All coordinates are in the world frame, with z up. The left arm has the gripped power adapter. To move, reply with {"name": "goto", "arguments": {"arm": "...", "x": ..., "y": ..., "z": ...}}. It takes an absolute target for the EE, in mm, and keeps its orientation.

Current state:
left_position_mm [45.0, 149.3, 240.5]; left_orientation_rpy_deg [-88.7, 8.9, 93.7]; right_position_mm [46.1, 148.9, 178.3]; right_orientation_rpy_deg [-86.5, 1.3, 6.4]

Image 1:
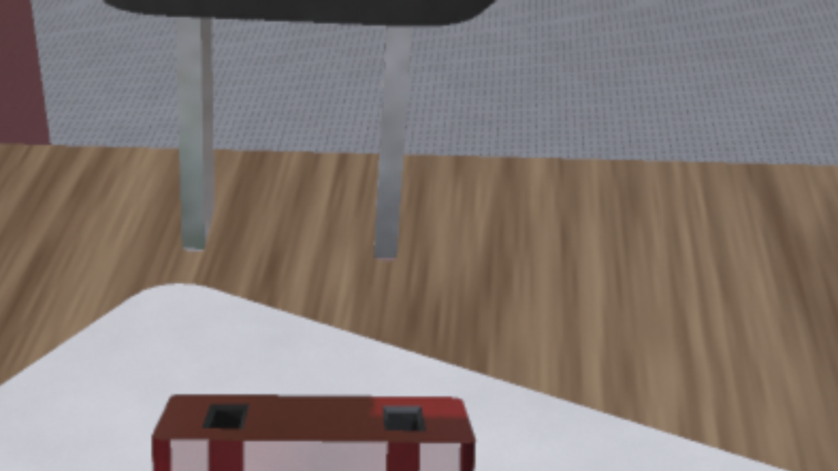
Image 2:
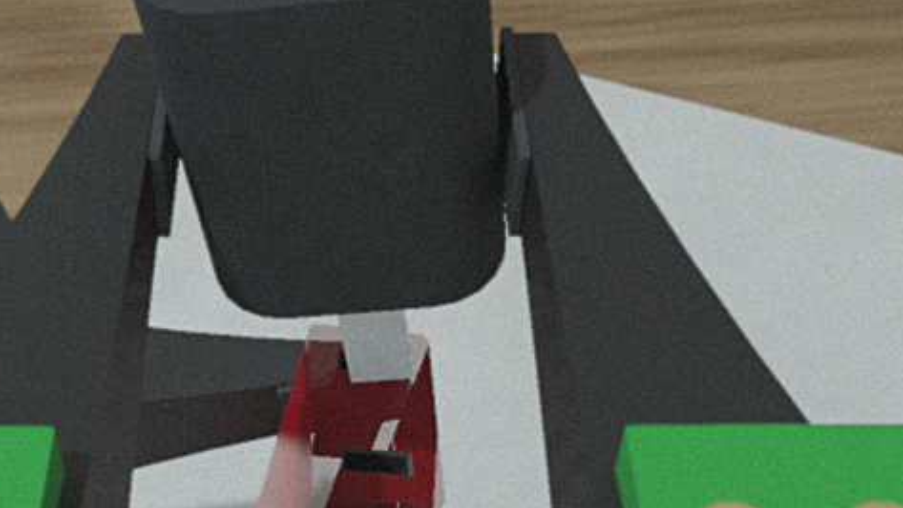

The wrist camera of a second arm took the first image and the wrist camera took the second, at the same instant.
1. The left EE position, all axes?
[45.0, 149.3, 240.5]

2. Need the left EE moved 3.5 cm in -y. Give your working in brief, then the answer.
Now at [45.0, 149.3, 240.5]
Move by [0.0, -35.0, 0.0]
x: 45.0 + 0.0 = 45.0
y: 149.3 - 35.0 = 114.3
z: 240.5 + 0.0 = 240.5
Answer: {"name": "goto", "arguments": {"arm": "left", "x": 45.0, "y": 114.3, "z": 240.5}}
